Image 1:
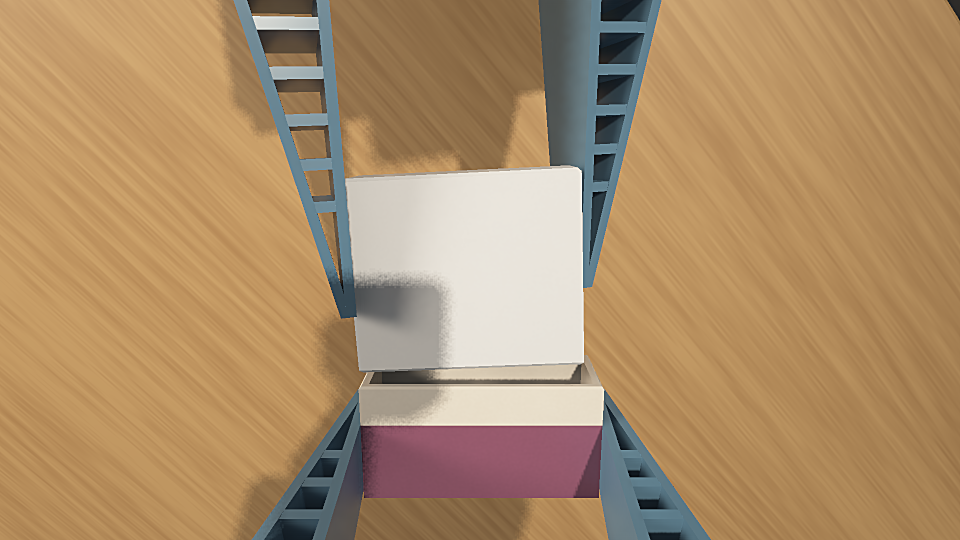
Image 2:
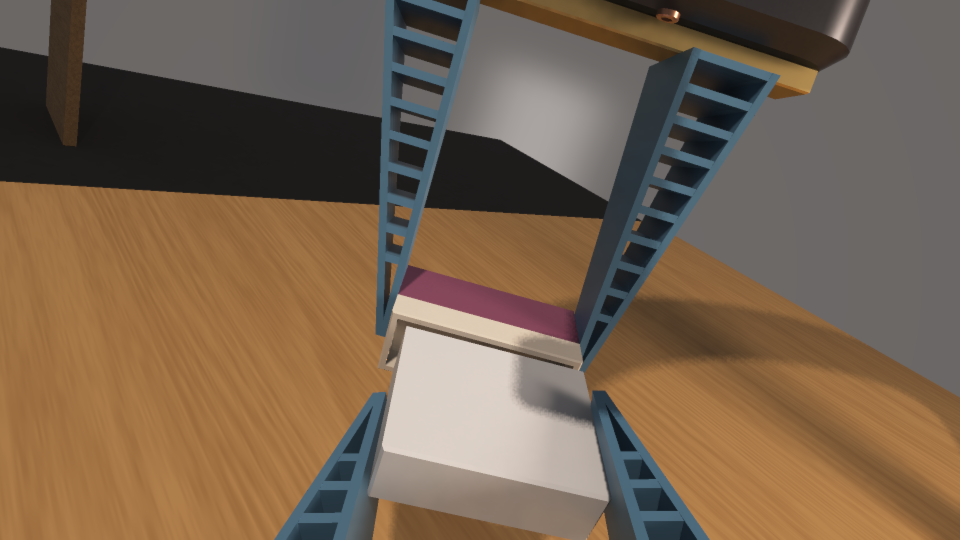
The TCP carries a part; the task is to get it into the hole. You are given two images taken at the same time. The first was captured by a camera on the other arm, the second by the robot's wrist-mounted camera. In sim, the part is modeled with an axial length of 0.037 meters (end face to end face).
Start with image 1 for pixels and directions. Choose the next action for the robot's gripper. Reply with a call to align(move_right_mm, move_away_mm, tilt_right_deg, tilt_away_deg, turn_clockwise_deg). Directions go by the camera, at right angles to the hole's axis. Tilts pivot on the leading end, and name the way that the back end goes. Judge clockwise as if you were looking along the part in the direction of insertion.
align(1.8, 2.5, 3, -1, -1)
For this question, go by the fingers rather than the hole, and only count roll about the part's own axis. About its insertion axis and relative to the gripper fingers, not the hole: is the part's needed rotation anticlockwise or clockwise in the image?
anticlockwise
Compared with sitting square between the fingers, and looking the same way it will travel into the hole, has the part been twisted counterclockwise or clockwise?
clockwise
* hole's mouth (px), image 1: [481, 369]
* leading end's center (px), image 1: [472, 357]
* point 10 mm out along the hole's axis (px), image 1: [481, 323]
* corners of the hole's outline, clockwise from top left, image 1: [381, 357], [581, 357], [593, 383], [368, 383]
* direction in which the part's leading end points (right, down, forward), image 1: [0.05, 0.98, 0.20]
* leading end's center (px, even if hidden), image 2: [488, 369]
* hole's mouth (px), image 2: [478, 365]
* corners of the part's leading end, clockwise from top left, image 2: [408, 327], [579, 371], [561, 407], [396, 367]
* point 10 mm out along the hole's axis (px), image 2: [476, 392]
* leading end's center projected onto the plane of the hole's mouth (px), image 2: [488, 359]
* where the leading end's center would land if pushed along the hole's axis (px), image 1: [472, 374]
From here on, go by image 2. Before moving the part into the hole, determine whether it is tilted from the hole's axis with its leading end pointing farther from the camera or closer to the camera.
closer
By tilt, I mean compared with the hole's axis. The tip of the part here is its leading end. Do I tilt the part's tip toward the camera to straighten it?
No.
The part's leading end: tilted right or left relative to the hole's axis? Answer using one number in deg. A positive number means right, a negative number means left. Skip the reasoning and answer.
-2
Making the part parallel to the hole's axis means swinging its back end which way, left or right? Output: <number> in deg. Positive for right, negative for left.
-2
